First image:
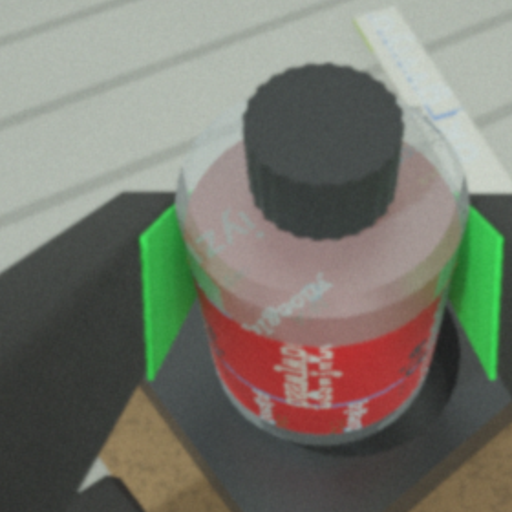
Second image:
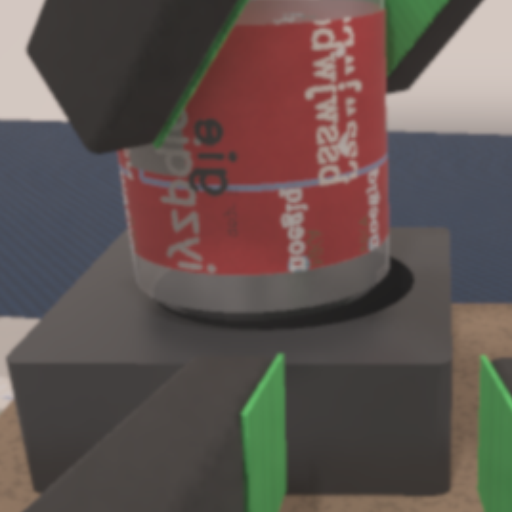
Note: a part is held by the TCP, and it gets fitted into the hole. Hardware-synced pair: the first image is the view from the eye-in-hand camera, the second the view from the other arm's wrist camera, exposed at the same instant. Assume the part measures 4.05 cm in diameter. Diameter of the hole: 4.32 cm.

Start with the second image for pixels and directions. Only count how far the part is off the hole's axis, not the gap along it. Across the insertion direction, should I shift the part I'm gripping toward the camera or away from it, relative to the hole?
I should shift it away from the camera.
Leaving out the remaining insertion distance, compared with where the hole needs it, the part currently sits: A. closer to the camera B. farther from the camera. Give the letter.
A
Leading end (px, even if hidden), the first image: (322, 344)
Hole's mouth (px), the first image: (348, 346)
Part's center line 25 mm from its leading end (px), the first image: (322, 277)
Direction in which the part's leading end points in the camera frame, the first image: [-0.03, 0.55, 0.83]
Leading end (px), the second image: (265, 278)
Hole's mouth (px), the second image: (285, 281)
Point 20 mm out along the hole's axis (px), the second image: (277, 160)
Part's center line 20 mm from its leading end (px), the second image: (255, 154)
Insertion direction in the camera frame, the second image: [0.01, 0.89, 0.45]
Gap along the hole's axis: 1.9 mm
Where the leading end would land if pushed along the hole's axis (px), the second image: (265, 289)
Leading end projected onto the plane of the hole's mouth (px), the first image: (322, 348)
